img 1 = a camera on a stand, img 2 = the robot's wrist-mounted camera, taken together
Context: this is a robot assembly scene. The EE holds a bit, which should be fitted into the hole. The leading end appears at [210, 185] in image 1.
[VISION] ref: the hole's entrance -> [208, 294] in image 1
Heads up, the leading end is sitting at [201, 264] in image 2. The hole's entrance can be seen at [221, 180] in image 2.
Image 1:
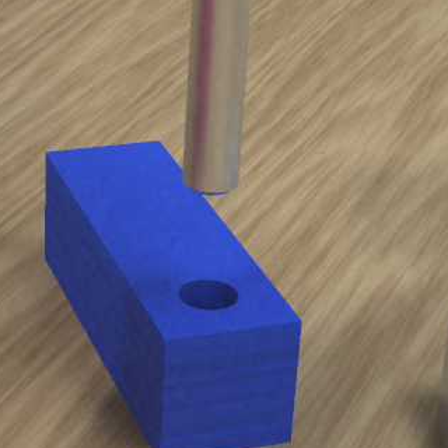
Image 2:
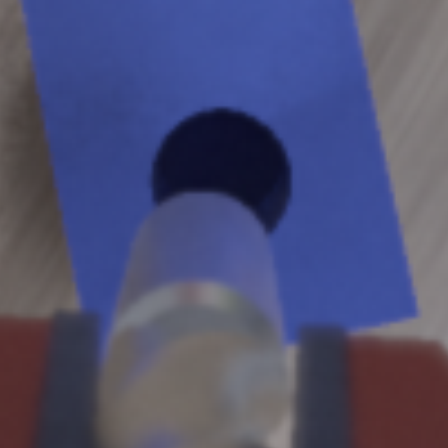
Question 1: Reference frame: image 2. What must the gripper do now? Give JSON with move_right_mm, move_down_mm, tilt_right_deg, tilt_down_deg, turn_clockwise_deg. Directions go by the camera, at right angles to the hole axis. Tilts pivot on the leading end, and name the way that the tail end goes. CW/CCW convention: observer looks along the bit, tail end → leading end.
{"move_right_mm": 1.1, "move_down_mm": -2.4, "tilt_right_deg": 0, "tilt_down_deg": 0, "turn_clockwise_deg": 0}
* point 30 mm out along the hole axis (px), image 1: [220, 100]
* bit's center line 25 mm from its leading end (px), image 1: [220, 11]
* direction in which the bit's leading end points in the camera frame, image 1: [-0.04, 0.89, 0.45]
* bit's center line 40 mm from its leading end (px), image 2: [193, 409]
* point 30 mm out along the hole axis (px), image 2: [221, 246]
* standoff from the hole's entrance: 18.5 mm
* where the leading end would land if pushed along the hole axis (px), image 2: [203, 221]
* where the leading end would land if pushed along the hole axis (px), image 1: [203, 303]

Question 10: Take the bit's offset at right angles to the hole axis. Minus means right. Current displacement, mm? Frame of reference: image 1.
0.7 mm

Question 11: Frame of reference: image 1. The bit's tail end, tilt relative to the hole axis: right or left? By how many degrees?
0 deg

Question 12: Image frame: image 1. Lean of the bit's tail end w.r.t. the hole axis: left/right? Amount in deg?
0 deg
